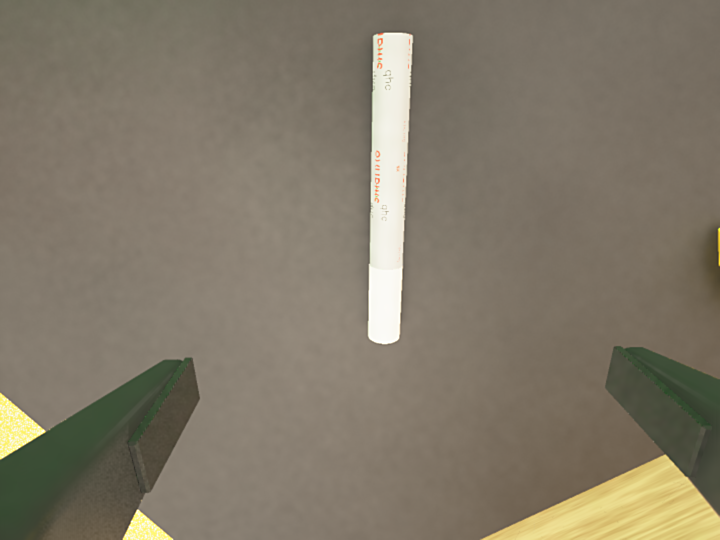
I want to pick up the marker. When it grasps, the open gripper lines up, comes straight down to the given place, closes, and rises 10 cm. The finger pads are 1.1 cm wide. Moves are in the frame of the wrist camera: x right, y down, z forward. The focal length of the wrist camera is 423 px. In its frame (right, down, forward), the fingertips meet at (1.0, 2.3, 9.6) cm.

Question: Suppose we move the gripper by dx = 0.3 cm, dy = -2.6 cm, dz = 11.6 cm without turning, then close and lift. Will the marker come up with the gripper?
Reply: Yes.
